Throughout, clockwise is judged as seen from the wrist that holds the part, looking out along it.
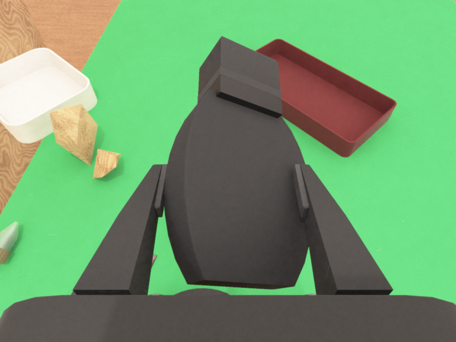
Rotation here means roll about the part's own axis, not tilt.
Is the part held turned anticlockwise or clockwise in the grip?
clockwise
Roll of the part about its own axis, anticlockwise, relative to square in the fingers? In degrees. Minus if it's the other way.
-29.6
